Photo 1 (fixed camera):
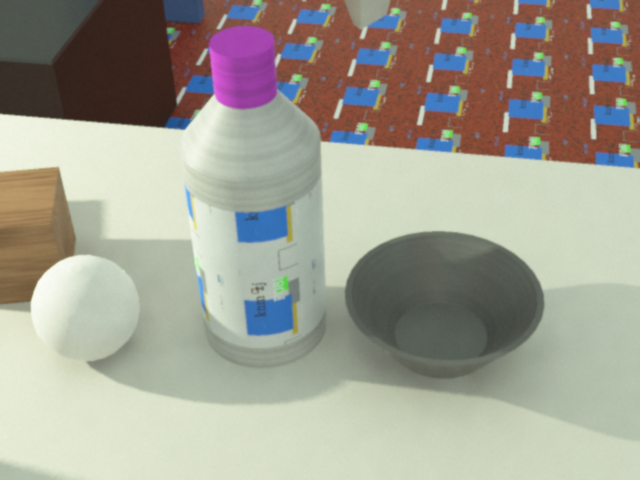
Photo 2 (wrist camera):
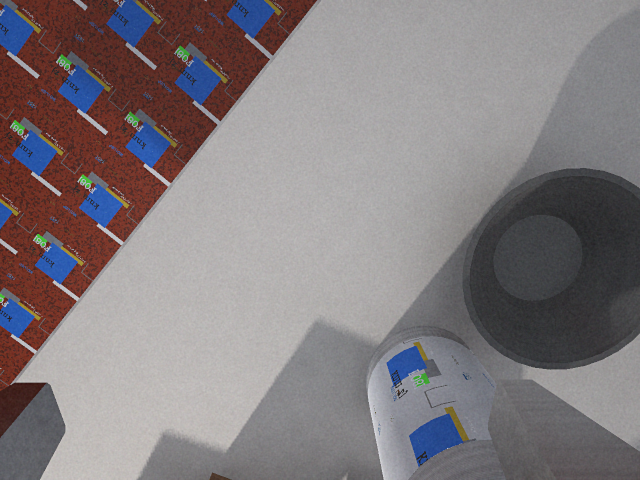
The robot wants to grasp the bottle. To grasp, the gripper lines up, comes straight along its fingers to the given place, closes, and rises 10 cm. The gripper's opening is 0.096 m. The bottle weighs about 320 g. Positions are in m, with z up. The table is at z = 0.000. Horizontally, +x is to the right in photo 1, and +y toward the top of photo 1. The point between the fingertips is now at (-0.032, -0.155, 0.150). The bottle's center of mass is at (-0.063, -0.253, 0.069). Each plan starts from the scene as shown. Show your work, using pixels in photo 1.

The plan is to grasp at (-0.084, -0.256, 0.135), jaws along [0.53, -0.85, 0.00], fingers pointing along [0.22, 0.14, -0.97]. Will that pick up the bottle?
Open fingertips: (157, 68) and (253, 164)
Their height above the table: 0.135 m
Way in: clear.
The fingers overlap it by 0.009 m from their tips.
They meet a corner or a slope.
That's too steep for friction to hold.
Answer: No

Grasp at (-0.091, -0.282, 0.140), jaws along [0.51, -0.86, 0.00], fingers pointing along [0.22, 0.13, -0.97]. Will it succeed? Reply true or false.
Open fingertips: (135, 89) and (229, 195)
Their height above the table: 0.140 m
Way in: clear.
Between the pads: nothing. They close 0.017 m short of it.
Answer: false
